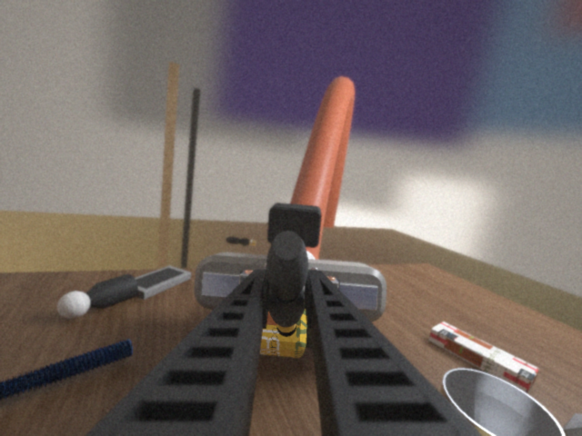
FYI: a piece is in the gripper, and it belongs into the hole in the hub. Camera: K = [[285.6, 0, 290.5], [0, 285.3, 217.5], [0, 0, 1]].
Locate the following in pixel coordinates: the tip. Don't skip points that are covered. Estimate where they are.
[286, 317]

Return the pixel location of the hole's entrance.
[287, 321]

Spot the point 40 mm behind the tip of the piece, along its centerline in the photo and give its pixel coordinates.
[287, 262]

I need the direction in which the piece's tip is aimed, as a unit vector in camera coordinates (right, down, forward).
[-0.02, 0.66, 0.75]

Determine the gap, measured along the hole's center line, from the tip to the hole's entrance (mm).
4.5 mm

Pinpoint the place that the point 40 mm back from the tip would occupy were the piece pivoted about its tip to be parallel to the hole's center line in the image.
[287, 274]

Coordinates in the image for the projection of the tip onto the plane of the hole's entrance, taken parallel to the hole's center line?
[286, 321]

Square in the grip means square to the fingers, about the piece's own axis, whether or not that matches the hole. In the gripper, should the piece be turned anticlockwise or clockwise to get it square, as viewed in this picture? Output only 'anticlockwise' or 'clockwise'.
anticlockwise

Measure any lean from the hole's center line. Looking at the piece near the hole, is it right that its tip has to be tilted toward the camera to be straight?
No

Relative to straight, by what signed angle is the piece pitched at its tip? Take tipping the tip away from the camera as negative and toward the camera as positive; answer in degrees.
+5°

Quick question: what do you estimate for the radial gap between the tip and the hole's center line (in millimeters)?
0.1 mm
